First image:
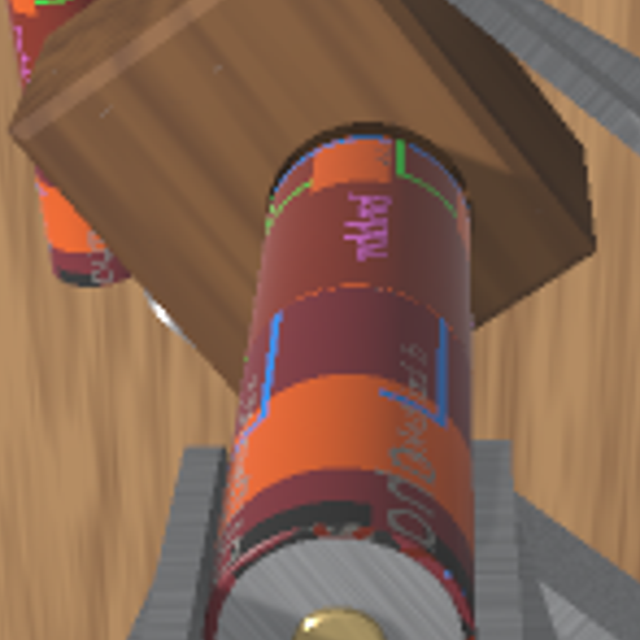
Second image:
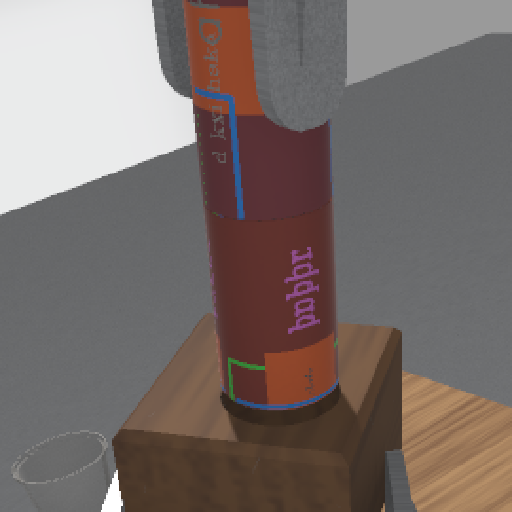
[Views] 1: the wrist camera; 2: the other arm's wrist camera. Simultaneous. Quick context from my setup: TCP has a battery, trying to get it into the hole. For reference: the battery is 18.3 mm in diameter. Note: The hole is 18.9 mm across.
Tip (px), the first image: (369, 227)
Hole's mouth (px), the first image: (369, 217)
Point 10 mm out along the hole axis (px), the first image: (366, 265)
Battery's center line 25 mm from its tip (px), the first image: (359, 358)
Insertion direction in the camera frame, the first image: [0.03, -0.45, 0.90]
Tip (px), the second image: (279, 380)
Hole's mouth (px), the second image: (280, 392)
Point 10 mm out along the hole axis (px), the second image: (276, 336)
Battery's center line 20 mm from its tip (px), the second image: (272, 261)
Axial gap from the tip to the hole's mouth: 2.2 mm
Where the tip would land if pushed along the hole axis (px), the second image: (280, 392)
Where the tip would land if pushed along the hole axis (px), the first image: (369, 217)
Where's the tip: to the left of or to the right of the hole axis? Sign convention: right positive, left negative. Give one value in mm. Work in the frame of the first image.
0.0
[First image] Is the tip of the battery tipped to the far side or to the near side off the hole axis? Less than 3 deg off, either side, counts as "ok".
ok
